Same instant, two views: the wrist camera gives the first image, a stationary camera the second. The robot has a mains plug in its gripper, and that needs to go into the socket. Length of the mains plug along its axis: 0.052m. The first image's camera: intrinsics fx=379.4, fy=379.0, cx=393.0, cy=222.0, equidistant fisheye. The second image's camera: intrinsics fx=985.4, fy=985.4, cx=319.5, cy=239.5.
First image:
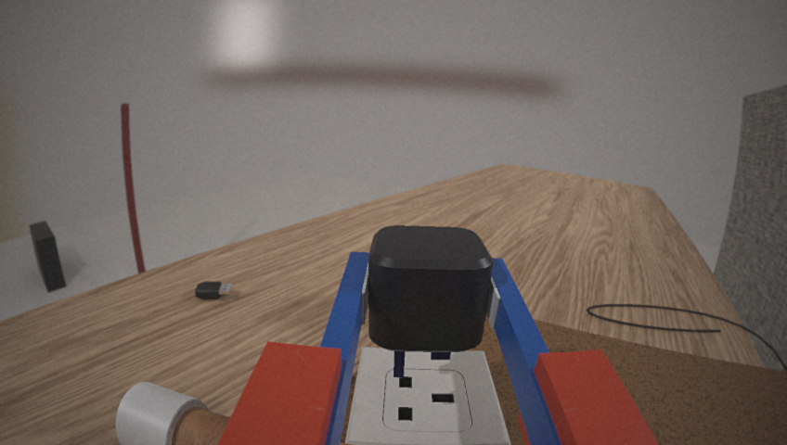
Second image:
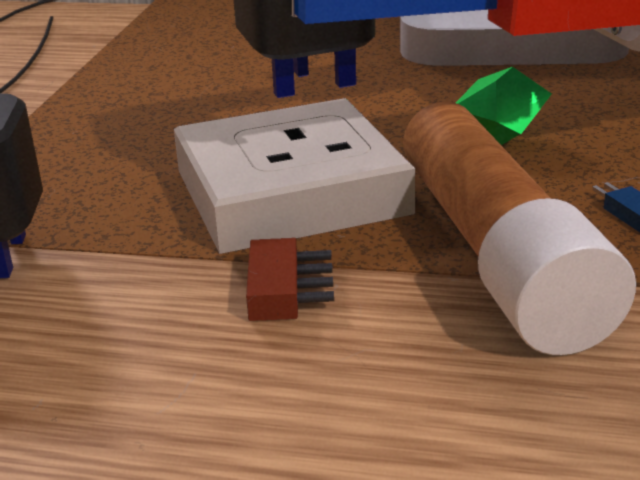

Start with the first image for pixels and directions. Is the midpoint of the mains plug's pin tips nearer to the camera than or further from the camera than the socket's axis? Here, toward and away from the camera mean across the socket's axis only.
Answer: nearer
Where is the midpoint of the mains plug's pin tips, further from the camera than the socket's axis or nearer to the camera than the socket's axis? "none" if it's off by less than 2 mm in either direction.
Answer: nearer
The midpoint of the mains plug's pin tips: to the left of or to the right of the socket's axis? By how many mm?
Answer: left, 3.8 mm
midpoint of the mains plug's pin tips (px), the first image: (422, 357)
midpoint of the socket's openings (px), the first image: (426, 397)
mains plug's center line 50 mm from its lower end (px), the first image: (429, 245)
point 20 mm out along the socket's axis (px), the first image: (430, 364)
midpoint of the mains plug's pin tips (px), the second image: (306, 80)
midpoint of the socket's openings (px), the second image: (301, 141)
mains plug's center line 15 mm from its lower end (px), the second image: (304, 38)
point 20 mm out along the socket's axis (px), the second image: (298, 90)
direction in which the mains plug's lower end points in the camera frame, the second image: [0.04, 0.85, 0.52]
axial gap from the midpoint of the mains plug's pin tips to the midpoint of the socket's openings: 24.8 mm
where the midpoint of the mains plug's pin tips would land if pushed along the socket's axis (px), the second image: (309, 145)
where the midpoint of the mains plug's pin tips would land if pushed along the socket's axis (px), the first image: (417, 400)
